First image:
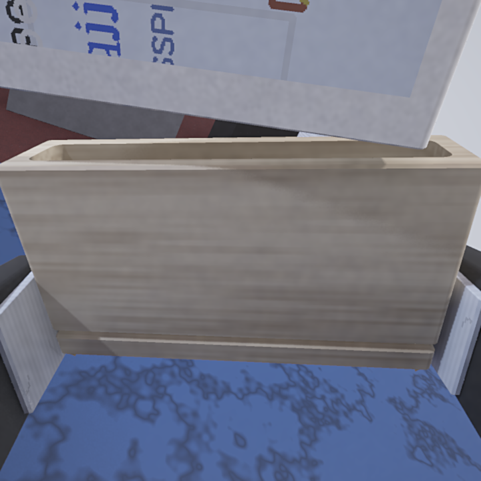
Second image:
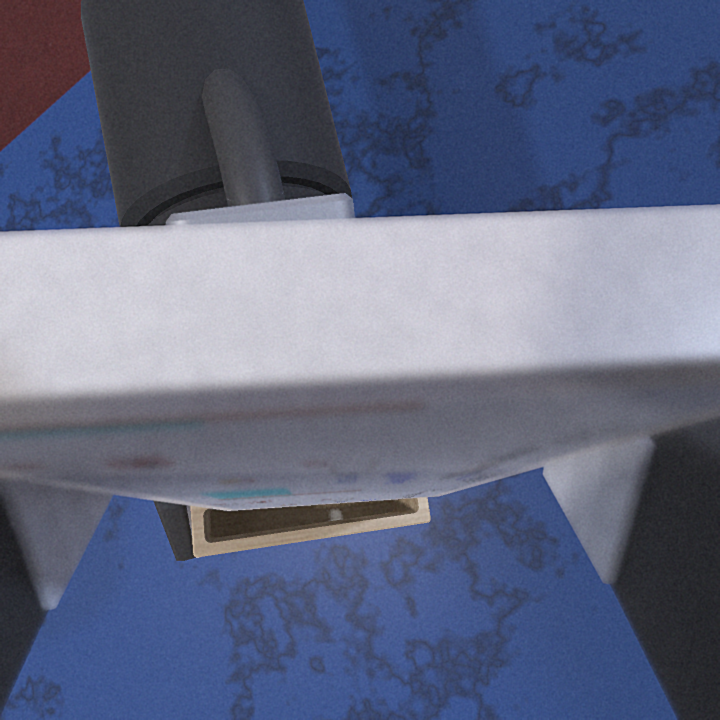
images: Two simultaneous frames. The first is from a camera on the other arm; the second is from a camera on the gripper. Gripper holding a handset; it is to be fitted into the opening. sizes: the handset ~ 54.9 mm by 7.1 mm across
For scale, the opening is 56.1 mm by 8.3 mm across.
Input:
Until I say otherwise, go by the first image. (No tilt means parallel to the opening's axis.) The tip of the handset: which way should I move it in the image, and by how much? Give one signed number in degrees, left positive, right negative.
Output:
-8°
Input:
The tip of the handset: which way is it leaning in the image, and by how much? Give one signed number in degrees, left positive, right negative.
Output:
8°
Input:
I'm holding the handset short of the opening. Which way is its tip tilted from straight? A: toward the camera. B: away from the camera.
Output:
B
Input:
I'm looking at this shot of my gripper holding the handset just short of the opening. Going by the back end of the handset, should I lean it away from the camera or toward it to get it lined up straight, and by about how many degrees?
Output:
Away from the camera, 4°
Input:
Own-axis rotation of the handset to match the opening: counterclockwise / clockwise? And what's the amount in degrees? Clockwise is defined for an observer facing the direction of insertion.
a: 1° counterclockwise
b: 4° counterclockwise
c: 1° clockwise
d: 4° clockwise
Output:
b
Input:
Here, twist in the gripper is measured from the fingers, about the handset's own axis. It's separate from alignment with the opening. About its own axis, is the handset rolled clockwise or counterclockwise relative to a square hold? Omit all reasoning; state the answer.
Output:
counterclockwise
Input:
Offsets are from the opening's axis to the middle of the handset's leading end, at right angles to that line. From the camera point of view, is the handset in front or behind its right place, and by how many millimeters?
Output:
In front, 3.9 mm
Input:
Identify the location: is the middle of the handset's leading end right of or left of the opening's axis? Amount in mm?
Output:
left, 5.4 mm
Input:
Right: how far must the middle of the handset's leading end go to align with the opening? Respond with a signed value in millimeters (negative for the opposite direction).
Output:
5.4
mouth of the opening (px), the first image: [231, 149]
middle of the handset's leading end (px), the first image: [186, 107]
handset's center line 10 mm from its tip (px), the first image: [188, 9]
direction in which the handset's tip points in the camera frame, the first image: [-0.10, 0.84, 0.54]
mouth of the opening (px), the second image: [315, 510]
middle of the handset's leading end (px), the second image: [333, 489]
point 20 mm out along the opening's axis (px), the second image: [325, 511]
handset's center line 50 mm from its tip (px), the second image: [333, 470]
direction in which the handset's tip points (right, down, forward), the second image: [-0.04, 0.28, 0.96]
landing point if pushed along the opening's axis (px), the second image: [330, 489]
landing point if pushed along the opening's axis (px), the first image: [191, 160]
